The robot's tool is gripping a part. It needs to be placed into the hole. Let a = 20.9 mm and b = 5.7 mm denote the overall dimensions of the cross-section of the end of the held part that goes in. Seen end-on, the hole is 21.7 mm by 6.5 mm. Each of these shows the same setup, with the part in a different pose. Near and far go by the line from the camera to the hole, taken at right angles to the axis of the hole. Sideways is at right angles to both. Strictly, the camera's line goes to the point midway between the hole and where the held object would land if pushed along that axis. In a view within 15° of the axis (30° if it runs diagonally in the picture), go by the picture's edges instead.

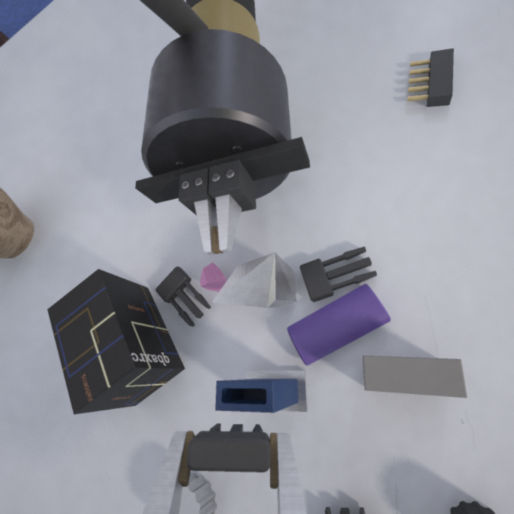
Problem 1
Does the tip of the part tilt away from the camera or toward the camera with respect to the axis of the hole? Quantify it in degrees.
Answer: Away, 18 degrees
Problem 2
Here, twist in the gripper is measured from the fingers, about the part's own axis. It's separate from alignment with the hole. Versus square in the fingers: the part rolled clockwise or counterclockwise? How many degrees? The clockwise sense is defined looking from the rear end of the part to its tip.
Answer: 0 degrees
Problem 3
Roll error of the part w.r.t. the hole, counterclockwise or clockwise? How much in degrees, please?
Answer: Clockwise, 1 degree
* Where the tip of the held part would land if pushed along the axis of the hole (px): [241, 429]

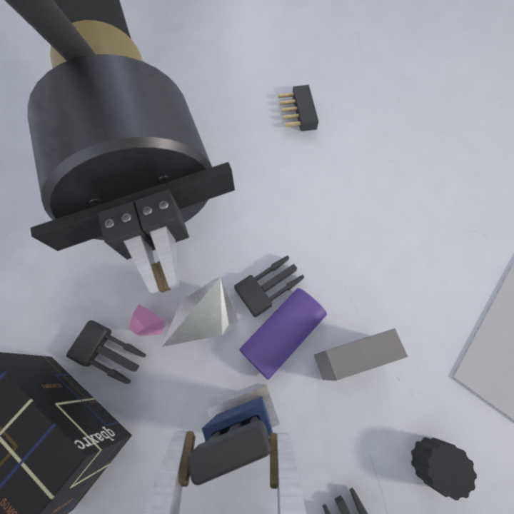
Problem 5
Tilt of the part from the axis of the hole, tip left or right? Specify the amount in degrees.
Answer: 0 degrees
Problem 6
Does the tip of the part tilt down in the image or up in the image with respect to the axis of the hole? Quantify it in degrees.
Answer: 0 degrees
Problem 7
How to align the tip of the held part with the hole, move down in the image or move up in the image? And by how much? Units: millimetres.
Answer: Down, 0.1 mm
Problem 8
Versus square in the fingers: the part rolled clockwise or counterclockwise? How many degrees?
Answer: Counterclockwise, 21 degrees
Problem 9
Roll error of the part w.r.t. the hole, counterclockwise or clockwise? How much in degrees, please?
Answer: 0 degrees
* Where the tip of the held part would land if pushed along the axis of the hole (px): [238, 431]

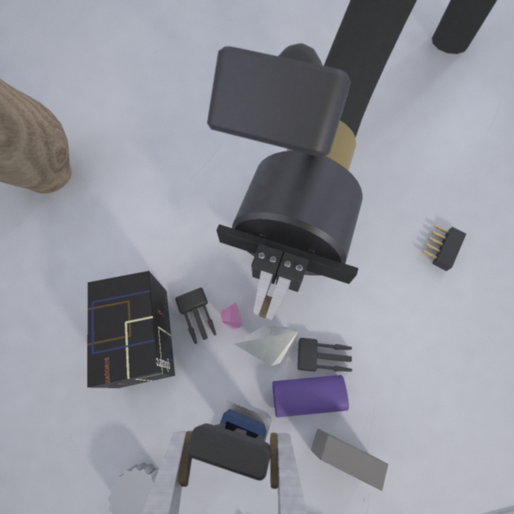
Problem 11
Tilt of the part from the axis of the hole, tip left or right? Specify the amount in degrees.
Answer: Right, 3 degrees
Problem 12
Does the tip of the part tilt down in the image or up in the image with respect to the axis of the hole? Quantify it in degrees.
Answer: Down, 1 degree
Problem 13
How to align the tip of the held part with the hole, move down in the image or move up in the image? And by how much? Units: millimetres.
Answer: Down, 5.4 mm
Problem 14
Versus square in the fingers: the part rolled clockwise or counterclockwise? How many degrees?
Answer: Clockwise, 14 degrees
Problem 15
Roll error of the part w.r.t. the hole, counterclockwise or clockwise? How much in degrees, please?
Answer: Counterclockwise, 6 degrees
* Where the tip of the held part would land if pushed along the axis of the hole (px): [244, 423]

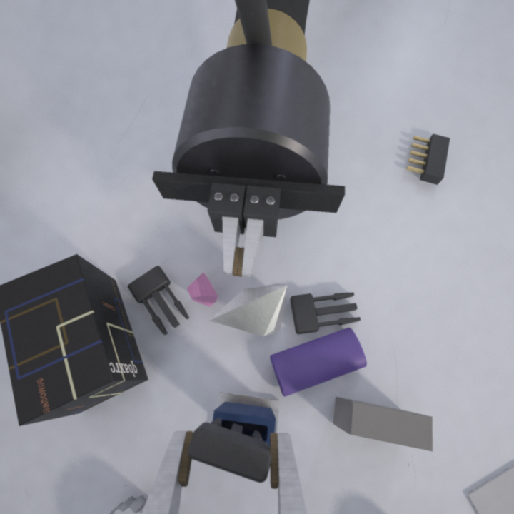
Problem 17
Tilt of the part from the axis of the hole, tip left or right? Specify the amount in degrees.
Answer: Left, 1 degree
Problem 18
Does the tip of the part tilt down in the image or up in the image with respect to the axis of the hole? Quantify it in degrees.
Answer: 0 degrees
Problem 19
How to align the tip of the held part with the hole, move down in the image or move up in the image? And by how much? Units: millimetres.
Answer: Down, 0.3 mm
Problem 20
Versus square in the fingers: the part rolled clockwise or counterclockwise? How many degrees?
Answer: Clockwise, 16 degrees
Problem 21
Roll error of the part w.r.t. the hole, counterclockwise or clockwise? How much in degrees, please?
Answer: Clockwise, 10 degrees
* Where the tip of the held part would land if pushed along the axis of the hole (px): [236, 430]

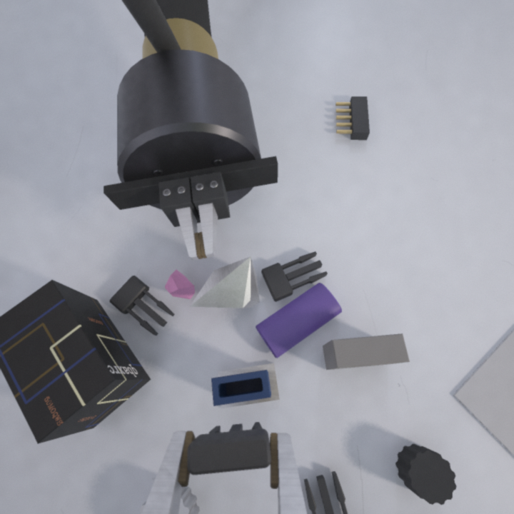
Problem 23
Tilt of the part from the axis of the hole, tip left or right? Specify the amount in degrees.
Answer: Left, 2 degrees
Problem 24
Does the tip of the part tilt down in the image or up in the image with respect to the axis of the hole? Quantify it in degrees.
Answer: 0 degrees
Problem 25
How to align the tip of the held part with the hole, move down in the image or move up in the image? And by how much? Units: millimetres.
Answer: Up, 16.7 mm
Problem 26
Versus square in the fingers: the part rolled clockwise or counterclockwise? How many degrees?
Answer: Counterclockwise, 6 degrees
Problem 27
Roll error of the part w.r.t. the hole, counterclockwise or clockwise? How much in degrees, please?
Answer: Clockwise, 3 degrees
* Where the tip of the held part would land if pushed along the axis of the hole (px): [241, 426]

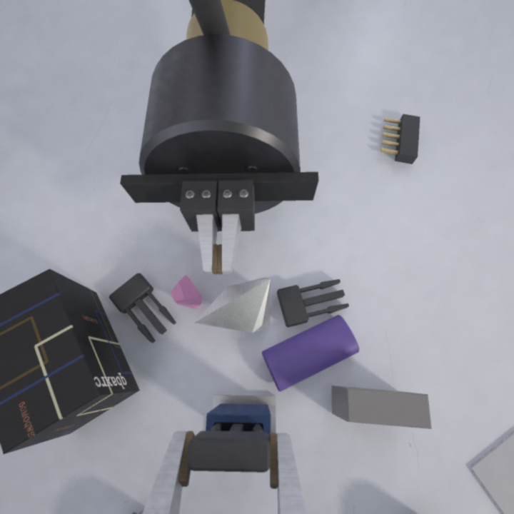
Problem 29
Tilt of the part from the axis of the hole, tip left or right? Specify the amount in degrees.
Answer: 0 degrees
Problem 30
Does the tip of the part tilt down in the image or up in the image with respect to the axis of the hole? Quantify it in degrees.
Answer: 0 degrees
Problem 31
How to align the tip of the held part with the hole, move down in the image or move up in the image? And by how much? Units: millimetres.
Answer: 0.0 mm
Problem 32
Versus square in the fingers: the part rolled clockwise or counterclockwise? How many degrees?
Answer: 0 degrees
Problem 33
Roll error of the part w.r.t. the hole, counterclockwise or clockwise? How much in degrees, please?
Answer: 0 degrees
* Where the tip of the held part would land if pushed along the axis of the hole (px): [238, 431]
